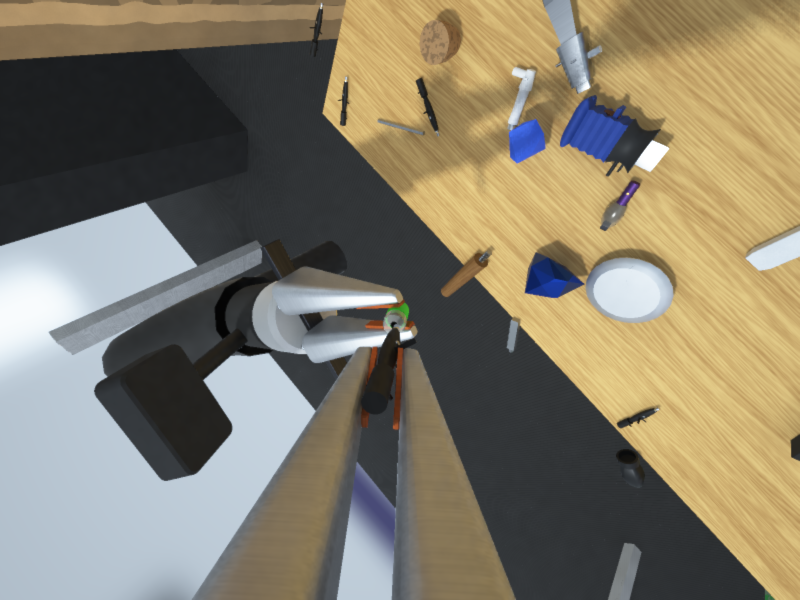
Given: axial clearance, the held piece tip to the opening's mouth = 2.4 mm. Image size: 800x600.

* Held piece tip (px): (397,327)
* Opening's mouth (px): (394,325)
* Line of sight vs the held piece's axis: 23 degrees
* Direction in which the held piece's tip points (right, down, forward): [0.11, -0.30, 0.95]
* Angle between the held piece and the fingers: 14 degrees
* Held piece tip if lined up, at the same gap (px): (393,326)
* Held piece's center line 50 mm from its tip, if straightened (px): (380,381)
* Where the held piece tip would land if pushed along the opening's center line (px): (397,325)
